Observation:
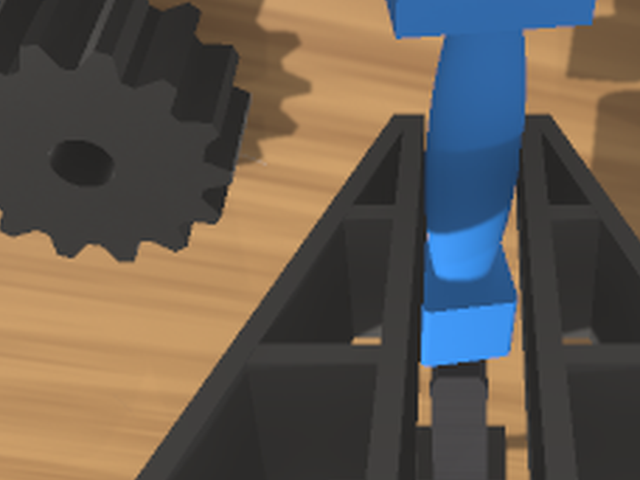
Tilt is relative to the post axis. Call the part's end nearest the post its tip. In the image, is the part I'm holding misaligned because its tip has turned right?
No
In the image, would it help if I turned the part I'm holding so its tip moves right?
Yes
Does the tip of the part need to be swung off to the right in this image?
Yes.
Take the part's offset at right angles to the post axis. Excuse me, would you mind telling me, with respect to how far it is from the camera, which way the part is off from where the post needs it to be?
Too far from the camera
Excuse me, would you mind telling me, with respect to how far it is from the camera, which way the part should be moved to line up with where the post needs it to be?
Nearer the camera
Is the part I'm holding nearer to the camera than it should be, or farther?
It's farther than it should be.
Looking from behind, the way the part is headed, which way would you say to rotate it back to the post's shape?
Clockwise.
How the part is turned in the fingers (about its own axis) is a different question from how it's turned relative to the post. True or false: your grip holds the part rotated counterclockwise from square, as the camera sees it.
True
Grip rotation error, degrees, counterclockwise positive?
+12°
